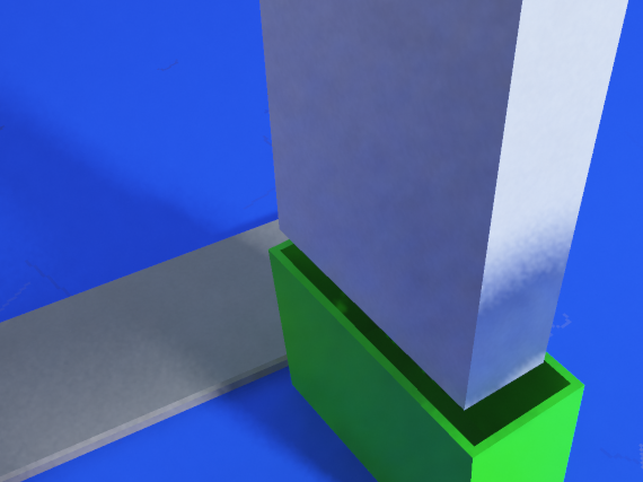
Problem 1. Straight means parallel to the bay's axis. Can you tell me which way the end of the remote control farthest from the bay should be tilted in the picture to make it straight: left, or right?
Left
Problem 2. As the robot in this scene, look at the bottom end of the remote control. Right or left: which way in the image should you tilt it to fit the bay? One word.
right
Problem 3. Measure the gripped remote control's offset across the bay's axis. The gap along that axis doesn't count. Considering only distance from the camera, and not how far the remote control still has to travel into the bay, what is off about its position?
It is too far from the camera
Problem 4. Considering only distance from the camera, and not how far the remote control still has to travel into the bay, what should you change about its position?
Move it closer to the camera
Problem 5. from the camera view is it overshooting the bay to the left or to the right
to the left
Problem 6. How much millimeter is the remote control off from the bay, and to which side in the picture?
1.7 mm to the left
